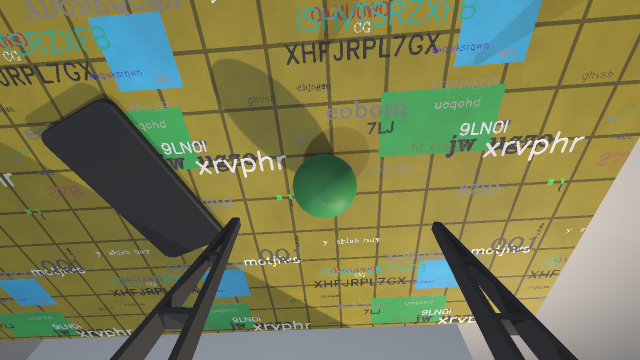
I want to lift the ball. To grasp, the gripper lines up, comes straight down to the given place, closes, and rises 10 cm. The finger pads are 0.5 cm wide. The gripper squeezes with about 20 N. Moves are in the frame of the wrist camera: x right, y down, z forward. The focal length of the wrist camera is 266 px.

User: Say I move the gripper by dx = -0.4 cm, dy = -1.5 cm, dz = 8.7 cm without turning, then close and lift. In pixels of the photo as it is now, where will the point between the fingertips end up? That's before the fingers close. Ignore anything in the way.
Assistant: [325, 188]

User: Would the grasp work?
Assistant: Yes
